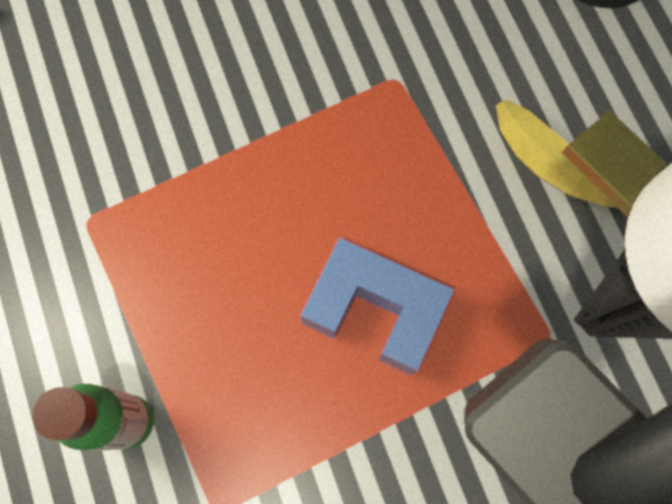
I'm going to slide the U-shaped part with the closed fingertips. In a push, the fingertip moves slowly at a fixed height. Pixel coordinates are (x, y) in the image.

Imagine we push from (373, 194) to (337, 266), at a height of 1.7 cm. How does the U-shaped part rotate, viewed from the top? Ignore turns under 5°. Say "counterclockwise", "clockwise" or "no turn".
counterclockwise

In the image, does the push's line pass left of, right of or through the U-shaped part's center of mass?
Left of it
